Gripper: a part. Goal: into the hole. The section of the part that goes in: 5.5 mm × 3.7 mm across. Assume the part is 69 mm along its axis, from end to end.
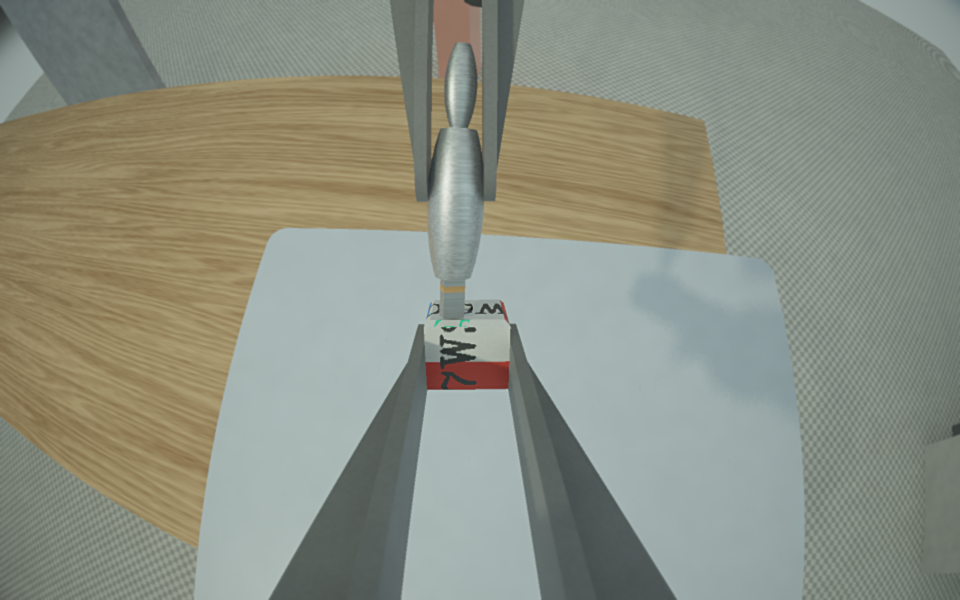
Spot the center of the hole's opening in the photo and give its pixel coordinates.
[461, 307]

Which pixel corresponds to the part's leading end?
[451, 316]

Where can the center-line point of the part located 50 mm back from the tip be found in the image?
[459, 118]

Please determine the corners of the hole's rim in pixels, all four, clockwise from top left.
[450, 305], [472, 305], [472, 310], [450, 310]

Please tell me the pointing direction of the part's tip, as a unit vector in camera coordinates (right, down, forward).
[-0.05, 0.96, 0.26]

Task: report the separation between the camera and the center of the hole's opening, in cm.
12.5 cm

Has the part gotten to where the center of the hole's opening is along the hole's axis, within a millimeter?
Yes

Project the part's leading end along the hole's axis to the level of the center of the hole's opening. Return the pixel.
[451, 319]

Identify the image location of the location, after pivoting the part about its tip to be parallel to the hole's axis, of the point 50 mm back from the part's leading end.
[449, 118]

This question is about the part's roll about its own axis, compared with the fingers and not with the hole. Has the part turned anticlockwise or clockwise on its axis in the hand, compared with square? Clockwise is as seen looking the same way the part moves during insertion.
Anticlockwise

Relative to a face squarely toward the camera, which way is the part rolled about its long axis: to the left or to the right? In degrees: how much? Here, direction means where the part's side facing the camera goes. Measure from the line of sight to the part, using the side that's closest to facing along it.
Right, 17.5°

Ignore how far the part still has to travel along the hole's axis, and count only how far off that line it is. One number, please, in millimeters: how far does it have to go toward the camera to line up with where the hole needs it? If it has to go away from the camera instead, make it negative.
-10 mm

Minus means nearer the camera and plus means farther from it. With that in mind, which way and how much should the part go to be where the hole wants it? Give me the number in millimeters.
+10 mm

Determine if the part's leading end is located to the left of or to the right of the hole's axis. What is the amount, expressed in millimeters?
Left, 3 mm

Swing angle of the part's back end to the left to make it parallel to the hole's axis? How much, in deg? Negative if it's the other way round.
2.6

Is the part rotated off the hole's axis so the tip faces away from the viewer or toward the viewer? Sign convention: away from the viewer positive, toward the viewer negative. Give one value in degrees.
-1.5

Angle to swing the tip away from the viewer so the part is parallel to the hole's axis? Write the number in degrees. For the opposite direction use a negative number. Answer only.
1.5
